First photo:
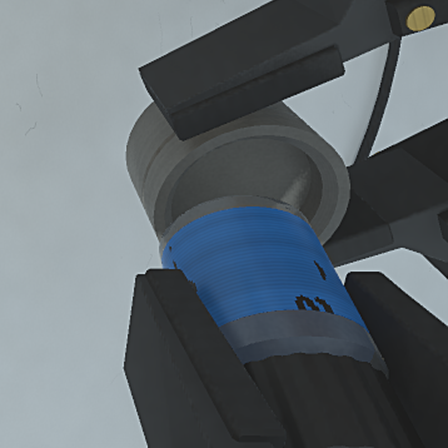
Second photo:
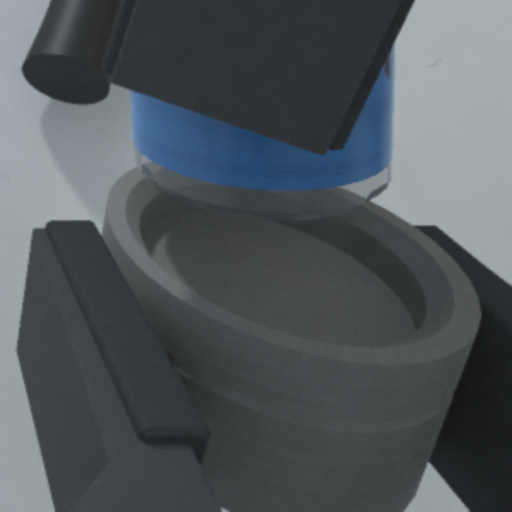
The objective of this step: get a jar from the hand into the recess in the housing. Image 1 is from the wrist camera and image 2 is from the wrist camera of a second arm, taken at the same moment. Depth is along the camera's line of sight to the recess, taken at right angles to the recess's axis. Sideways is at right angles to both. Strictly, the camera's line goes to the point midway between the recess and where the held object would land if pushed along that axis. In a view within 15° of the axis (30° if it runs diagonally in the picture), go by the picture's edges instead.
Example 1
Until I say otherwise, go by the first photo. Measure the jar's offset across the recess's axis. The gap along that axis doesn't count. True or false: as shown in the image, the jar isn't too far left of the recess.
False

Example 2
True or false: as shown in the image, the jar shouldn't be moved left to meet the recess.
True

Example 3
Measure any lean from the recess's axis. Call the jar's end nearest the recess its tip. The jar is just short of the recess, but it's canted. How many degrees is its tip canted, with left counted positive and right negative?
-9°

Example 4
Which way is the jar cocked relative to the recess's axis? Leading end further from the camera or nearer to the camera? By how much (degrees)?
7° nearer

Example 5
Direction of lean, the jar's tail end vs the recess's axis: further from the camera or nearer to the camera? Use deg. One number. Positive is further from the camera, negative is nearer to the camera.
+7

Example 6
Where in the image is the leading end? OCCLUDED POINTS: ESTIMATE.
(229, 236)

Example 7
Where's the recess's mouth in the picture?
(250, 207)

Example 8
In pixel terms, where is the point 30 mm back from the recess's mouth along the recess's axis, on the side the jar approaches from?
(336, 327)

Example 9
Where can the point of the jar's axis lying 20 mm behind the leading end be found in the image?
(267, 332)

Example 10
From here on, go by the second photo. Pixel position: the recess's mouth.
(276, 240)

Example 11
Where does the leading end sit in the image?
(254, 174)

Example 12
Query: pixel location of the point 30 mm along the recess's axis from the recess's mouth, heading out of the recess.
(337, 2)

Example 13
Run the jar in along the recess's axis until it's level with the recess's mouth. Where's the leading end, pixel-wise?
(246, 208)

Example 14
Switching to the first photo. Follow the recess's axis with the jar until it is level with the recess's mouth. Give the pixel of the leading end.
(219, 220)
